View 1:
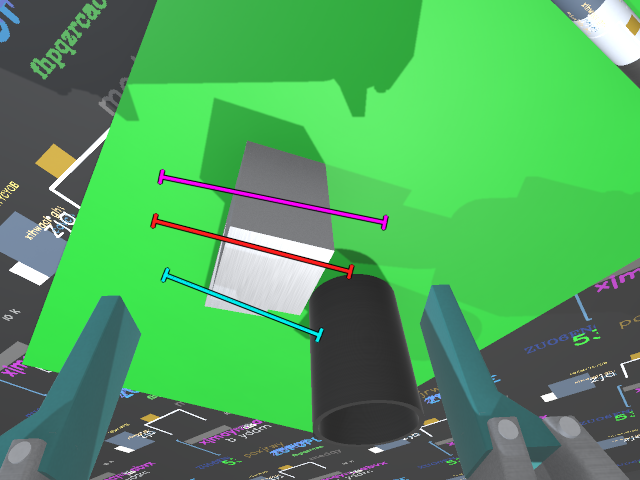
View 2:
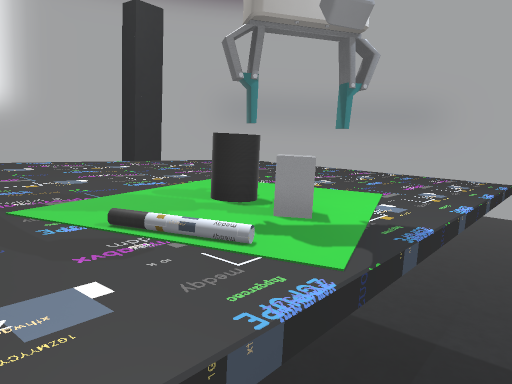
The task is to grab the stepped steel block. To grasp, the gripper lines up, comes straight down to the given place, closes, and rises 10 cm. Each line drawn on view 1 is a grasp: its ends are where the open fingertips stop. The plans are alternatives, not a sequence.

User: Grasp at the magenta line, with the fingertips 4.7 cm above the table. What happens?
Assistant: It swings in the fingers, since they grip too far from its center of mass.

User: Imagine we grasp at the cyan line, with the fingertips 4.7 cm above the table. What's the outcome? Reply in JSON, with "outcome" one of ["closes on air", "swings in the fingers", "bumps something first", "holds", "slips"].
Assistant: {"outcome": "bumps something first"}
